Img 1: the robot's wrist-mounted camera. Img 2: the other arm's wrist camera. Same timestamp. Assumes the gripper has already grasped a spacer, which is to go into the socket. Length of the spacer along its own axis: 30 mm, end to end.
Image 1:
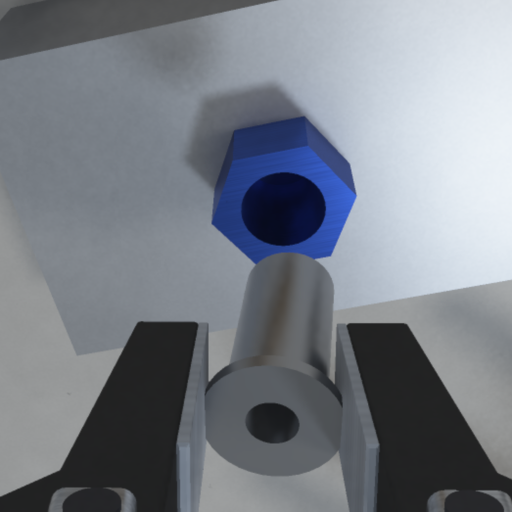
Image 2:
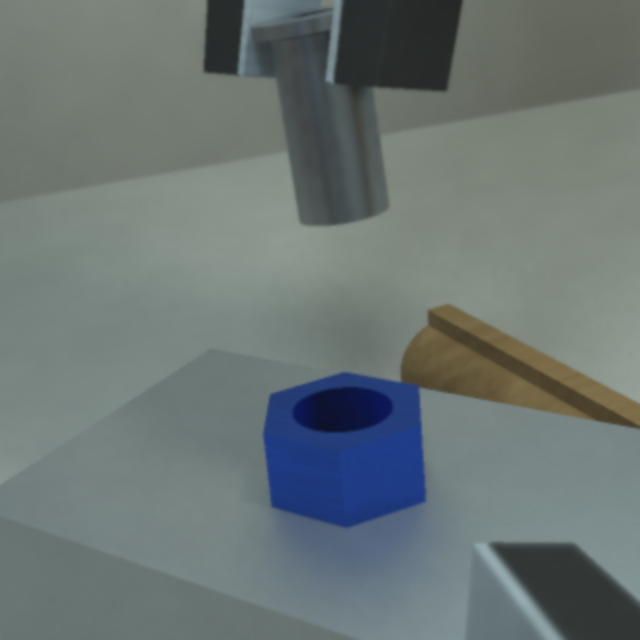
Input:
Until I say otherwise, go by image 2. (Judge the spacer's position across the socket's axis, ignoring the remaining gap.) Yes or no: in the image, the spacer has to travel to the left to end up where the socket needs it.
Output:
Yes
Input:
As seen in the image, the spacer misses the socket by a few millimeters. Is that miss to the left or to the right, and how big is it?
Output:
To the right, 2.8 mm
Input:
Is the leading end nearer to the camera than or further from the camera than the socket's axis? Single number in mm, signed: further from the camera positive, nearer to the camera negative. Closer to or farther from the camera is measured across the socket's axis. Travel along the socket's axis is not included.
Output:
+2.6
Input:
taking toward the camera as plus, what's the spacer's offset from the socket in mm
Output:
-2.6 mm
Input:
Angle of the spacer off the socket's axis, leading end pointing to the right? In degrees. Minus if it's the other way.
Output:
+4
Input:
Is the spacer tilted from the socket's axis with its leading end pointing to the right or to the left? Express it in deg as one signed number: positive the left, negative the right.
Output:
-4
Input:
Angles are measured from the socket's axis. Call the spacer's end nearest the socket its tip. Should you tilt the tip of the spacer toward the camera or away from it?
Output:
away
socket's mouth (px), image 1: (283, 210)
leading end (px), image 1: (290, 289)
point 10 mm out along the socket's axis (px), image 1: (285, 237)
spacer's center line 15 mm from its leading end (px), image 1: (282, 349)
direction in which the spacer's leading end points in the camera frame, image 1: [0.11, -0.50, 0.86]
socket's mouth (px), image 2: (342, 409)
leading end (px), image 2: (344, 213)
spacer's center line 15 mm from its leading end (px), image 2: (329, 114)
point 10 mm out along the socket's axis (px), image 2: (337, 352)
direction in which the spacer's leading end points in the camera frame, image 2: [0.21, 0.92, 0.32]
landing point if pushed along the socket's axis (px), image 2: (359, 400)
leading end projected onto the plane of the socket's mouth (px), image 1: (284, 192)
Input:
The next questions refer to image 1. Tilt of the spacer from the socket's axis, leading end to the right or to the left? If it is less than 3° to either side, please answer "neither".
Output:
right
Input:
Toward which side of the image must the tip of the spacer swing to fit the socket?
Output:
Left
